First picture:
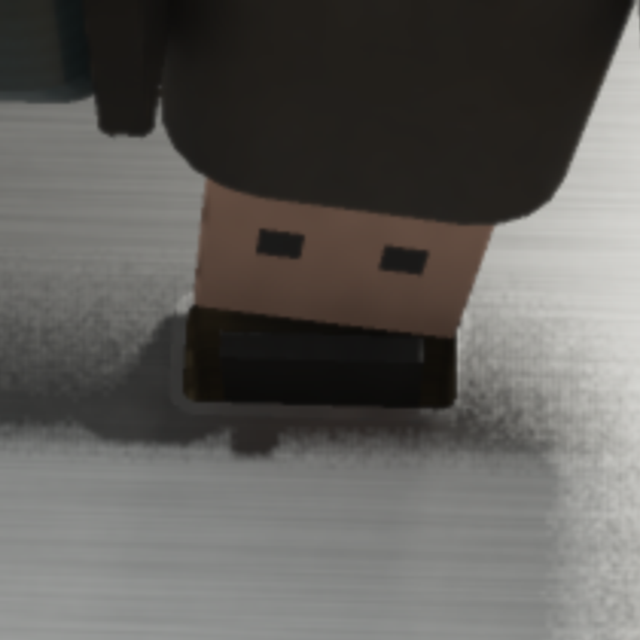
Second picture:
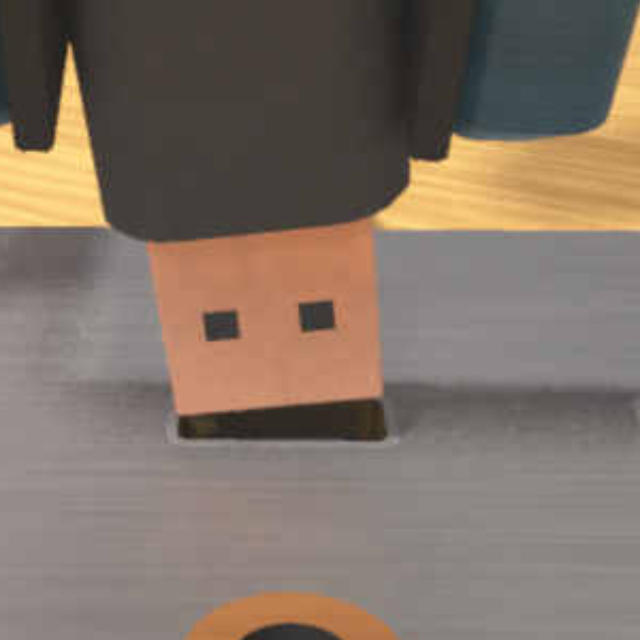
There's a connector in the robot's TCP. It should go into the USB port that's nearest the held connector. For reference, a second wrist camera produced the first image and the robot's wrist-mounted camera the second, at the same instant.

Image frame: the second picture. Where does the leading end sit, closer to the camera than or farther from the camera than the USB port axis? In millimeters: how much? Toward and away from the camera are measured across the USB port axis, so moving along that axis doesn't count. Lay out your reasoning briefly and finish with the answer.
The second picture: leading end at [279, 388], USB port at [281, 419]
The first picture: leading end at [327, 282], USB port at [321, 355]
Let g be the gap along the axis, d the offset away from the second picture's camera, and s the offset to the right in the second picture
s ≈ -0.2 mm
In the second picture it looks 1.8 mm out along the axis: 0.87 g + 0.49 d = 1.8
In the first picture it looks 3.3 mm out along the axis: 0.48 g - 0.87 d + 0.08 s = 3.3
Solving: g = 3.2 mm, d = -2.0 mm
Answer: Closer, 2.0 mm
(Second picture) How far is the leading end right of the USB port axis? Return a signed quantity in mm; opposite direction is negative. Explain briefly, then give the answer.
Leading end at [279, 388], USB port at [281, 419]
Gap along the axis ≈ 3.2 mm
Pushed straight in, it lands at [278, 435]
Its miss has a component of 3.0 px left
Scale that way ≈ 16.43 px/mm
Offset = 3.0 / 16.43 = 0.2 mm
Answer: -0.2
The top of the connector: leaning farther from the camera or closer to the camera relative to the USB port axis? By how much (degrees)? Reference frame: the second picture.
Closer, 3°
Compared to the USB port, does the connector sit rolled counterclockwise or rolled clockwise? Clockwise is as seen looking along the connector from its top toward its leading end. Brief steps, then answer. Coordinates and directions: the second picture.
Across its leading end, its midline runs from [179, 397] to [381, 378]
Matched to the USB port, that would run from [179, 399] to [381, 377]
So it's rolled about 2° clockwise
Answer: Clockwise
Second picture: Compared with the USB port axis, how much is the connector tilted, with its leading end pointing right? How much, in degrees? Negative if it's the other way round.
8
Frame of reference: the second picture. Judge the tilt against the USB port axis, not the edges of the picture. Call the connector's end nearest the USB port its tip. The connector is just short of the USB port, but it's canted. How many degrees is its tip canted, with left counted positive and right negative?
-8°
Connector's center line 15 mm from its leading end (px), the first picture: [378, 61]
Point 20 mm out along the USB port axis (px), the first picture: [316, 87]
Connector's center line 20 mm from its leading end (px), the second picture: [238, 43]
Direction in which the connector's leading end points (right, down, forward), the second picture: [0.13, 0.77, 0.62]
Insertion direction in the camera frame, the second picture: [0.00, 0.81, 0.59]
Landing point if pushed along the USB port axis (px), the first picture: [327, 318]
